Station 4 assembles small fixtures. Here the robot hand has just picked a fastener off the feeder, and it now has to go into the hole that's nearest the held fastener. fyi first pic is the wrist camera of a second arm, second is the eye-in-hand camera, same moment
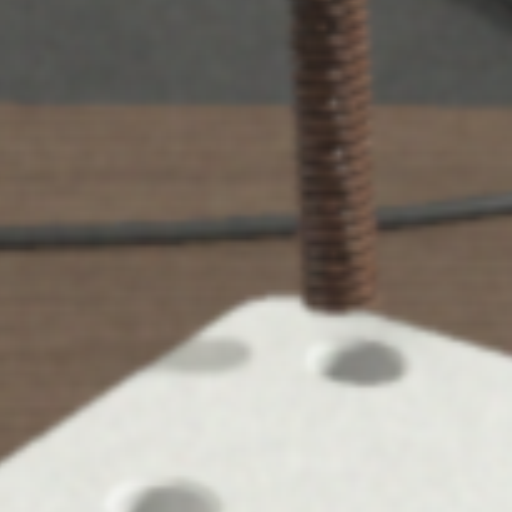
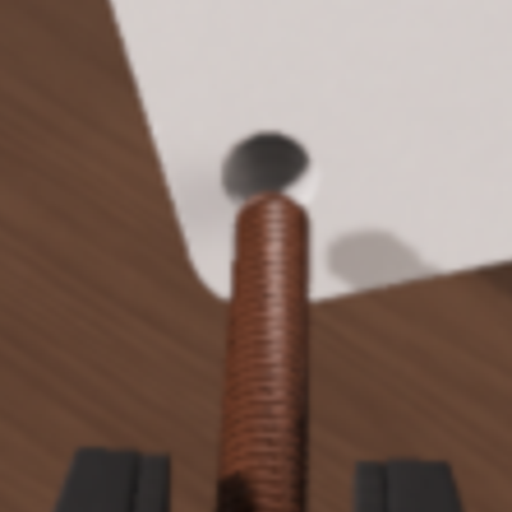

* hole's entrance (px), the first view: (358, 361)
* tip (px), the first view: (340, 304)
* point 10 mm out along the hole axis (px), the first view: (365, 267)
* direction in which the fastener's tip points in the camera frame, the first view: [0.05, 0.98, 0.21]
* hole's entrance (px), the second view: (269, 174)
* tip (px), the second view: (272, 221)
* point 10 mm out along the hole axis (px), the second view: (268, 222)
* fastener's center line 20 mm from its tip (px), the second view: (267, 357)
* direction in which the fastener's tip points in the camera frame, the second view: [0.04, -0.61, 0.79]
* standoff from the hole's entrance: 5 mm
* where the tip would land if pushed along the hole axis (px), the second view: (273, 196)
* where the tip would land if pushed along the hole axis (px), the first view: (336, 353)

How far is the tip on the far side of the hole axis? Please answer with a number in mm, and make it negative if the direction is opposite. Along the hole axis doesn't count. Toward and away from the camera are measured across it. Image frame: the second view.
+3

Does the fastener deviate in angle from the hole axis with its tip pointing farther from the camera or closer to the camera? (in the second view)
closer

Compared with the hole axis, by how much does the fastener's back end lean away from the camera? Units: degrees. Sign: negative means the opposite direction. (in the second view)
+9.3

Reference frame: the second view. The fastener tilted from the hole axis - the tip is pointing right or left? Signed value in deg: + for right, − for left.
+0.3
